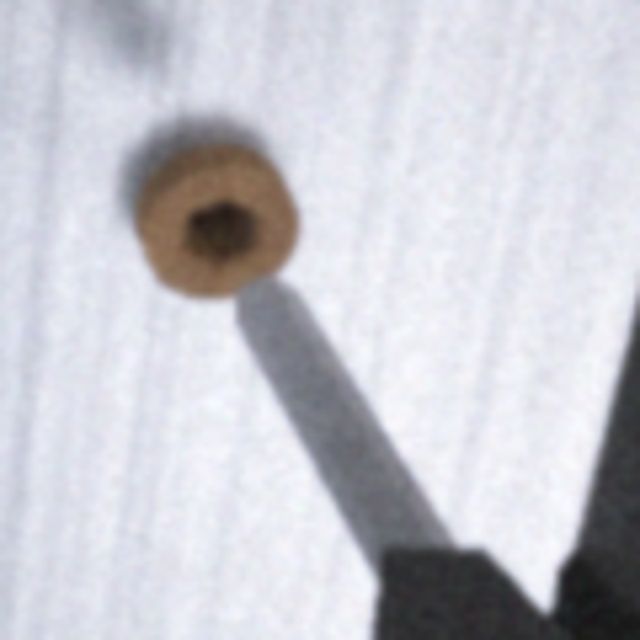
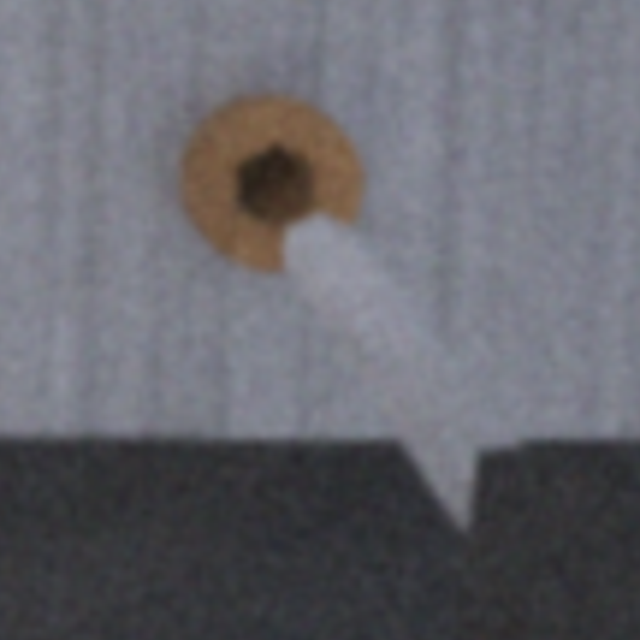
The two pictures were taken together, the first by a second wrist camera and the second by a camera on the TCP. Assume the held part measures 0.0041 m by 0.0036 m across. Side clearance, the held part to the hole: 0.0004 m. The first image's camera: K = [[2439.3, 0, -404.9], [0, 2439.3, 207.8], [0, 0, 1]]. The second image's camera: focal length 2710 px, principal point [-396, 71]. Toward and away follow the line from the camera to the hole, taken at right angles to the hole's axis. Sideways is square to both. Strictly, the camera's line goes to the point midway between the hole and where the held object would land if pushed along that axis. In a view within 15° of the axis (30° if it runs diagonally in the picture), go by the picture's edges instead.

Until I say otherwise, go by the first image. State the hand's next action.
Swing the held part's rear end 3° left and 8° away from the camera, pivoting on its tip. Shift the held part 1 mm left and 1 mm away from the camera. Then push it straight in.
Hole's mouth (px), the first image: [221, 235]
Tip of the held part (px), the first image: [264, 303]
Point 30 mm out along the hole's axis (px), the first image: [350, 533]
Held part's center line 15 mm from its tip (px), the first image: [333, 420]
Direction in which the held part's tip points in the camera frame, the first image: [0.01, -0.38, 0.93]
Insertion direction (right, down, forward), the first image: [0.00, -0.50, 0.86]
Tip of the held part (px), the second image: [317, 247]
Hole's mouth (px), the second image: [277, 187]
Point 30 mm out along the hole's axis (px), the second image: [438, 322]
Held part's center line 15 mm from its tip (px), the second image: [400, 361]
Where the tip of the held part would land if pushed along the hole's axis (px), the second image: [272, 208]
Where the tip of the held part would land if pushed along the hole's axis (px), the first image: [227, 218]
